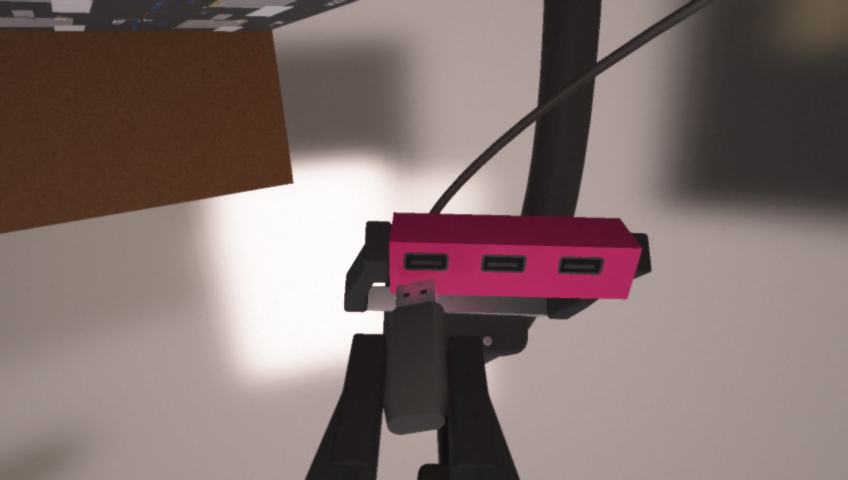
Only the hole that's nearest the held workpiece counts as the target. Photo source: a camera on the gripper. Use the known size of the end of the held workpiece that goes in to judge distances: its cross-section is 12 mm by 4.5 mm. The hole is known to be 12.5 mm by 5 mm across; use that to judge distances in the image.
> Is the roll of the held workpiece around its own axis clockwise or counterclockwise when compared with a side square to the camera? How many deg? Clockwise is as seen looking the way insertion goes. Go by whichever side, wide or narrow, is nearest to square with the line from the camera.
counterclockwise, 14.5°
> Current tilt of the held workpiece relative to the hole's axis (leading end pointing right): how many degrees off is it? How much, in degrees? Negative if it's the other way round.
-0.7
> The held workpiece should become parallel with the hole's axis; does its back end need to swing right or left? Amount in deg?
left, 0.7°
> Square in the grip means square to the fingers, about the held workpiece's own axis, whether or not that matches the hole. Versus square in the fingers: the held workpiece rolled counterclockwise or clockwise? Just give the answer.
counterclockwise
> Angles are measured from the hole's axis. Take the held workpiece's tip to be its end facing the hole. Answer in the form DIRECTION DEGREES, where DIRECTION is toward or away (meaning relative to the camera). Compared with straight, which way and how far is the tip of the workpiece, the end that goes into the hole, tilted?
toward 2.9
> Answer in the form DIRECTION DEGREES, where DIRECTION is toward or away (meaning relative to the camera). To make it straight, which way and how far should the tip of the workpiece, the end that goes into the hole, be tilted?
away 2.9
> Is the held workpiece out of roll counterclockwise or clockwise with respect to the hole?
counterclockwise
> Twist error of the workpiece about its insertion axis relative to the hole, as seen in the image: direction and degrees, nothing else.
counterclockwise 15.1°
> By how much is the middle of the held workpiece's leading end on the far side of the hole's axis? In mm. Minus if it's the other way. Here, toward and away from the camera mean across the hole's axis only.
5.4
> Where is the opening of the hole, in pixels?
(426, 261)
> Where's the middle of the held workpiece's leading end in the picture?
(417, 287)
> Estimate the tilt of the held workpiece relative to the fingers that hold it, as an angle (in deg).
1.3°
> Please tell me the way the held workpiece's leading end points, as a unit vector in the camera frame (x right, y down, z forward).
[-0.01, -0.55, 0.84]
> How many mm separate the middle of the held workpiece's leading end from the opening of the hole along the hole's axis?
6.1 mm
